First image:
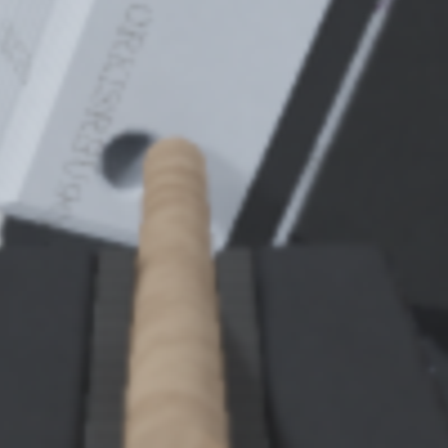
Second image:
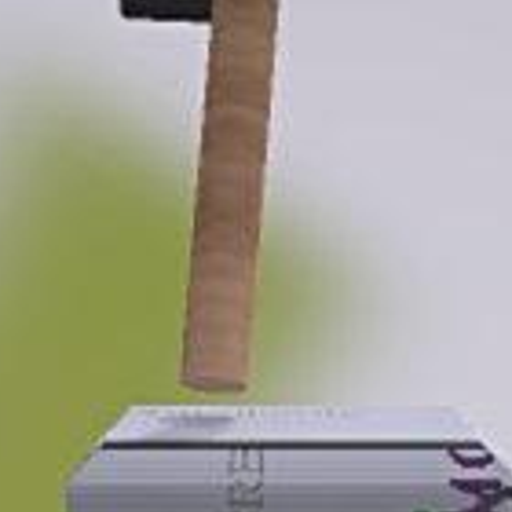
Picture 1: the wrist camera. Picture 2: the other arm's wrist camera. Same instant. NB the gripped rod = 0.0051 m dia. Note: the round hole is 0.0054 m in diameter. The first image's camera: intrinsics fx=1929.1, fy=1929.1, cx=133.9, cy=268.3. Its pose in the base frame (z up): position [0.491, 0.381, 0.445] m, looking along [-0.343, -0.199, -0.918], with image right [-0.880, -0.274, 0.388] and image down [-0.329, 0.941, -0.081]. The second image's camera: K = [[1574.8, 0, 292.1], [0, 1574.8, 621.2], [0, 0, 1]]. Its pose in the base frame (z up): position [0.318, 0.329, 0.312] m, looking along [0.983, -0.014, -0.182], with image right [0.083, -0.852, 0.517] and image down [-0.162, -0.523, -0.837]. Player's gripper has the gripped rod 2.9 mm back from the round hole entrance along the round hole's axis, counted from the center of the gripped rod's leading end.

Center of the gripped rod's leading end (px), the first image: (175, 167)
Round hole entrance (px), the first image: (133, 164)
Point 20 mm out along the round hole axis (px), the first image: (208, 271)
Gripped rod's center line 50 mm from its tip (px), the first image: (175, 360)
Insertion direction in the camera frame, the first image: [-0.28, -0.44, 0.85]
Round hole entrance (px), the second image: (194, 420)
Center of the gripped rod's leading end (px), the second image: (213, 385)
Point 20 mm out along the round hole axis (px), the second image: (190, 149)
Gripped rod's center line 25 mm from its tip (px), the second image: (240, 66)
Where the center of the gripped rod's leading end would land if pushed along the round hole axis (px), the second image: (213, 424)
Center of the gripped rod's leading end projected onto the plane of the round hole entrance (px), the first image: (164, 153)
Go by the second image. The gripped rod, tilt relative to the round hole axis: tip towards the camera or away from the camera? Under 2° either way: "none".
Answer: Towards
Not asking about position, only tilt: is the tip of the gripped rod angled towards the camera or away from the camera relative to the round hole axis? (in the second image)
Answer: Towards
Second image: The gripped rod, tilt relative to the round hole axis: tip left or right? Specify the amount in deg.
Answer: Left, 5.7°
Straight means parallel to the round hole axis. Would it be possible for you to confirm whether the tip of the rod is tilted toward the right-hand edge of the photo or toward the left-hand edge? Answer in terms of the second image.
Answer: It is tilted toward the left-hand edge.
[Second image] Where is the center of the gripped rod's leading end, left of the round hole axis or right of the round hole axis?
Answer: Right
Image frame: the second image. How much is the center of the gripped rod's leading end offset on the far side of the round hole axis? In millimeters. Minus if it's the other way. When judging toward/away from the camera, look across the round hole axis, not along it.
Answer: -2.4
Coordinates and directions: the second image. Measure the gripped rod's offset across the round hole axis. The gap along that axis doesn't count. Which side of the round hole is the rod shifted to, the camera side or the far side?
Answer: The camera side, 2.4 mm.
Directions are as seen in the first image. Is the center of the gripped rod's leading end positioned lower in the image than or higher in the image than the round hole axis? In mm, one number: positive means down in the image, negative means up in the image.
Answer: -0.6
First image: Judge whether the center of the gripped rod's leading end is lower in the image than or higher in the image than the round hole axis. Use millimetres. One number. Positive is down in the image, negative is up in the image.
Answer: -0.6
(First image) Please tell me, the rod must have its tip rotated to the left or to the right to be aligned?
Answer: To the left.
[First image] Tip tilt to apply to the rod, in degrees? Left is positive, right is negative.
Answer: +16.9°
